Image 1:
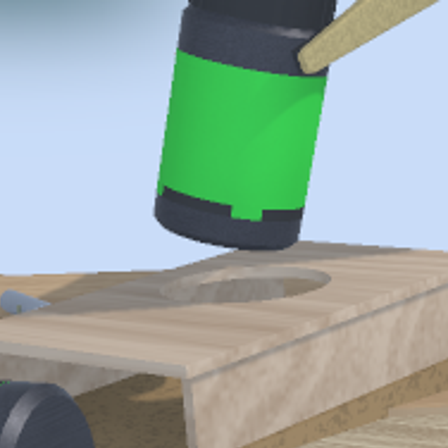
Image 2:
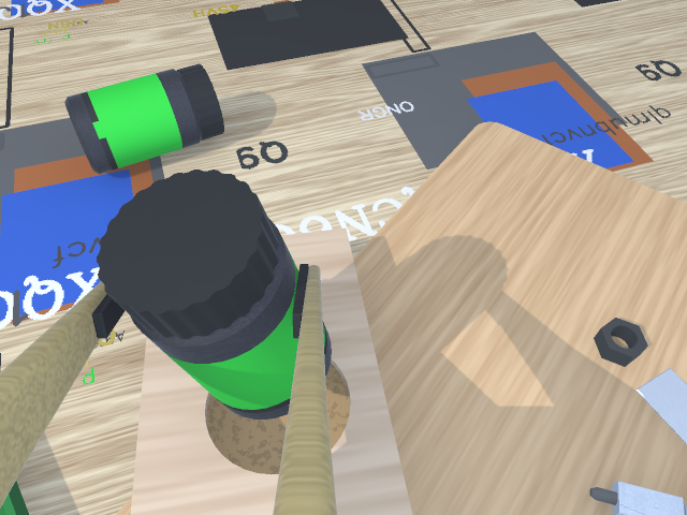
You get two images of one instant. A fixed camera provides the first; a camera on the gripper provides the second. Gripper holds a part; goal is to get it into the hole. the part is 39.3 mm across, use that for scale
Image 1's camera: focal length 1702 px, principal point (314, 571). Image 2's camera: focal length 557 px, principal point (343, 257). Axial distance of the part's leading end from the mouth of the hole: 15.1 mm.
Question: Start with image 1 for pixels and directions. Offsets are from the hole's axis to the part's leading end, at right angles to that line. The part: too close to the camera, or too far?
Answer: Too close
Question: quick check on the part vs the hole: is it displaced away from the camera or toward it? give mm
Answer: toward the camera, 5.4 mm
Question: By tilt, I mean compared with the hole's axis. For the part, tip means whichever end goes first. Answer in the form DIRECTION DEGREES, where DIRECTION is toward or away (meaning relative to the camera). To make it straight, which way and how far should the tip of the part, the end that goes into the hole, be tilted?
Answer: toward 2.4
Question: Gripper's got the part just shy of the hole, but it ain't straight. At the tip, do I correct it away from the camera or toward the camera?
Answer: Toward
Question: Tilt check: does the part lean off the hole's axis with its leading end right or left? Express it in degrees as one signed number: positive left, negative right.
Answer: 13.7
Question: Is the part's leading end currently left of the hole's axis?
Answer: yes
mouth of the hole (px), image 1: (245, 284)
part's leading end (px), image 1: (225, 233)
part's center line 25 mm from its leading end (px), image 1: (240, 139)
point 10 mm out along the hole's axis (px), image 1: (242, 247)
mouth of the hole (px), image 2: (278, 402)
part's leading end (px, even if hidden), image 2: (271, 359)
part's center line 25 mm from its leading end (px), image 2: (245, 324)
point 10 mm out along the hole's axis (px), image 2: (275, 386)
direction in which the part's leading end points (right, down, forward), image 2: [0.18, 0.54, 0.82]
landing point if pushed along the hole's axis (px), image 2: (275, 383)
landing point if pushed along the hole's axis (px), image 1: (229, 289)
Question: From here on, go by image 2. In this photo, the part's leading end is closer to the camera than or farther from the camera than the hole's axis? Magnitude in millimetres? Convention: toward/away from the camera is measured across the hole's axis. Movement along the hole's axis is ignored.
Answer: 6.9 mm farther
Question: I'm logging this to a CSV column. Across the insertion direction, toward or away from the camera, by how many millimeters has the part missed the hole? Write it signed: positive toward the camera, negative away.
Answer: -6.9
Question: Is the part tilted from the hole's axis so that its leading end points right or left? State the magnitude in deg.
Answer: 12.5° right
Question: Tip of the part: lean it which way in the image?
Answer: Left
